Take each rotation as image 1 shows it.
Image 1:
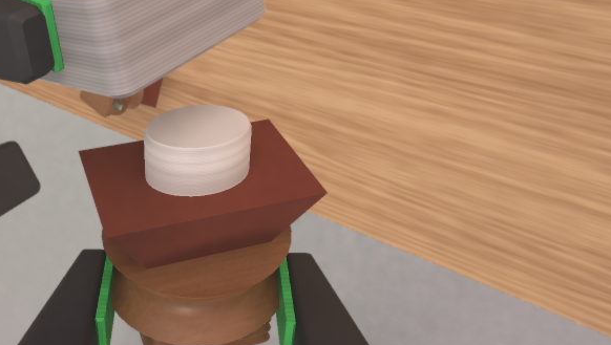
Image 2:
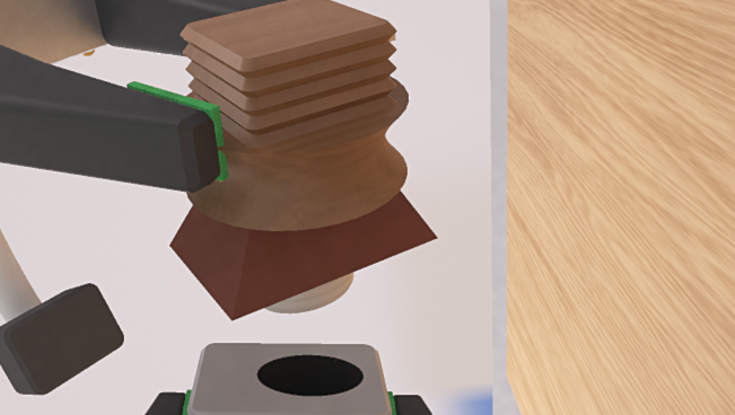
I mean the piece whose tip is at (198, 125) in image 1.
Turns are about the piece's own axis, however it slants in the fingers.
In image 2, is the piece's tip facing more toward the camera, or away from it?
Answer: Away
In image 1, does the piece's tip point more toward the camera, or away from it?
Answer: Toward
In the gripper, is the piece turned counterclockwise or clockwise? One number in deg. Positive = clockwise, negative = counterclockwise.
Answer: -19
